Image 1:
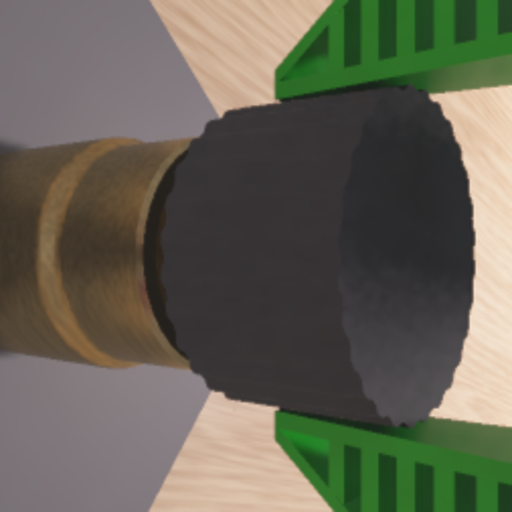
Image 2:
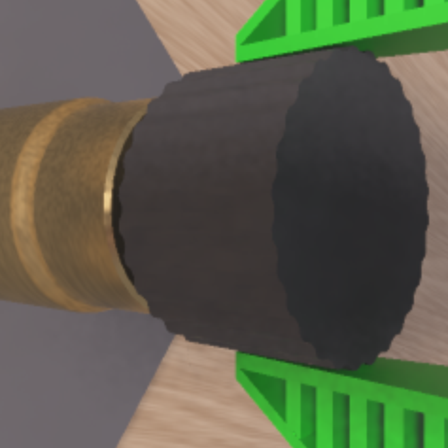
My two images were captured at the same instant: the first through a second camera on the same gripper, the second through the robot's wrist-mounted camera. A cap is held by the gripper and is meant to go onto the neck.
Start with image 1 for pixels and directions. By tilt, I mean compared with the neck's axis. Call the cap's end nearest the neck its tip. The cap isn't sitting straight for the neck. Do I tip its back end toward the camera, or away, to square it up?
Toward
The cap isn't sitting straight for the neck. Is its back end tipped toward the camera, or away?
Away
